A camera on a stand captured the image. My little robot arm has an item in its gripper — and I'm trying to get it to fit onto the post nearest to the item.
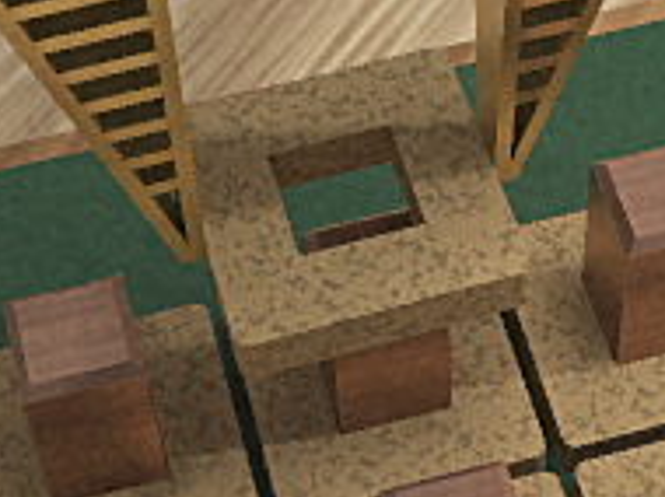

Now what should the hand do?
Move the item 3.9 mm right and 2.5 mm to the near side. Then guide it straight on.

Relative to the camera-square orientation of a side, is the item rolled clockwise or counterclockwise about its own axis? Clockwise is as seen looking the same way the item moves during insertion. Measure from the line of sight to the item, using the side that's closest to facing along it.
Counterclockwise

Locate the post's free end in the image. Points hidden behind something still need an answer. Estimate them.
x=374, y=259

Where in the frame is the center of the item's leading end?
x=348, y=224

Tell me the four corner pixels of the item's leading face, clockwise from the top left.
x=173, y=149, x=445, y=81, x=533, y=304, x=242, y=382

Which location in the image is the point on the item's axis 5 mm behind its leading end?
x=347, y=207

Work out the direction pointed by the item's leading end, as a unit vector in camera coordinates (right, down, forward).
[0.02, 0.58, 0.82]

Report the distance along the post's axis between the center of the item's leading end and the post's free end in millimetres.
6.9 mm

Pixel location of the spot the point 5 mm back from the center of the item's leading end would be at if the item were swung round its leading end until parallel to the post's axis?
x=347, y=207

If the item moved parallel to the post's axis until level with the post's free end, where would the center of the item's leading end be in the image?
x=350, y=248
